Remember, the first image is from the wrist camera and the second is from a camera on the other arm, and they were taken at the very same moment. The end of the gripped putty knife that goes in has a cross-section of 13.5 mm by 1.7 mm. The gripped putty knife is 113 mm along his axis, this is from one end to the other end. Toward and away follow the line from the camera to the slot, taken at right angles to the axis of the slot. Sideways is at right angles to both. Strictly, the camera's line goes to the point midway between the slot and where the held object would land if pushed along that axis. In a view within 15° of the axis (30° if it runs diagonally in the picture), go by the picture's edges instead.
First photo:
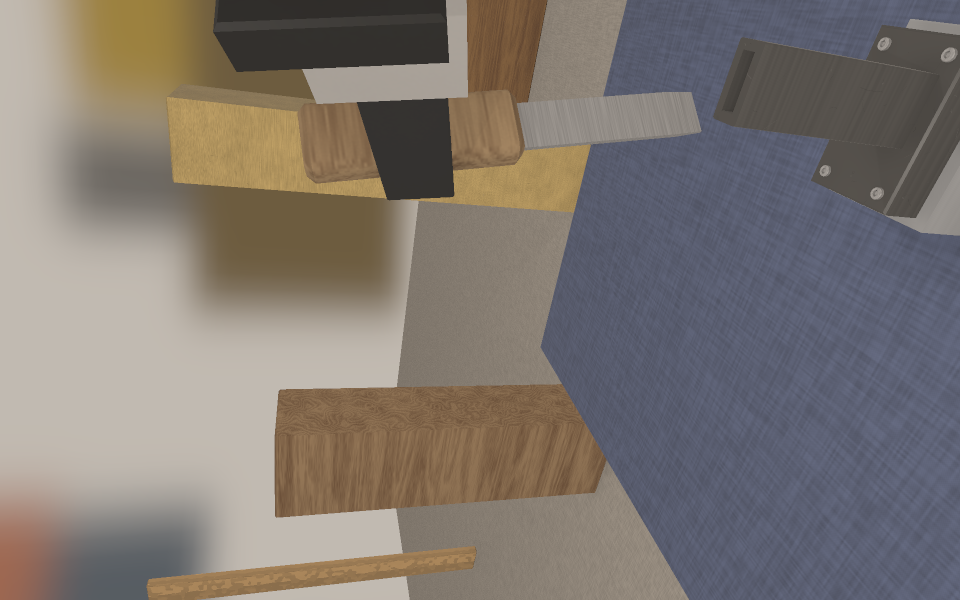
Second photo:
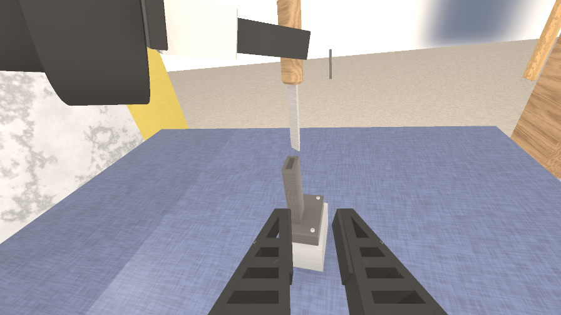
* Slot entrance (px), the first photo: (737, 82)
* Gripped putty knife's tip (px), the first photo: (695, 112)
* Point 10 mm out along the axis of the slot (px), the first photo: (708, 77)
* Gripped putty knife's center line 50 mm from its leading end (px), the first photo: (533, 125)
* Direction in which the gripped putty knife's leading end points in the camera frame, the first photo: [0.97, -0.14, 0.19]
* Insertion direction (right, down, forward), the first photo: [0.96, 0.02, 0.29]
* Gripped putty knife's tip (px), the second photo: (295, 149)
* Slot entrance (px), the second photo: (290, 163)
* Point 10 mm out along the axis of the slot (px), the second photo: (289, 153)
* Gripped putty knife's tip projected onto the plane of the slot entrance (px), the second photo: (296, 156)
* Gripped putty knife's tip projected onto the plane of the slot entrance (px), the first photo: (718, 115)
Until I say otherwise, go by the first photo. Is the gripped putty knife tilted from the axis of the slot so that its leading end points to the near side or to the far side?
Near side
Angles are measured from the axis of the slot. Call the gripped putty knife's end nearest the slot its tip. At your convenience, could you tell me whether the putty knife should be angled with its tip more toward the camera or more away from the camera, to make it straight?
Away
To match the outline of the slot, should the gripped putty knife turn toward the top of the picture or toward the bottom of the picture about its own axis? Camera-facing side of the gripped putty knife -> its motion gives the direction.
Down
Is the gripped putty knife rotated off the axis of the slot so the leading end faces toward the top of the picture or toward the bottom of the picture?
Up
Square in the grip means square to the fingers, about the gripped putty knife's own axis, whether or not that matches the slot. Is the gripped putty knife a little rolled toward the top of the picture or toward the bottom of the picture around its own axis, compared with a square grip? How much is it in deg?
Down, 5 degrees
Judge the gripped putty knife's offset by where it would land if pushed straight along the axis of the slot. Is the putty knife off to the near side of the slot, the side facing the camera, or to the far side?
far
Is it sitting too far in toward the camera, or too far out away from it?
Too far out away from it
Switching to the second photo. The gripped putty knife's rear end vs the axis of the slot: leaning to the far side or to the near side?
Far side
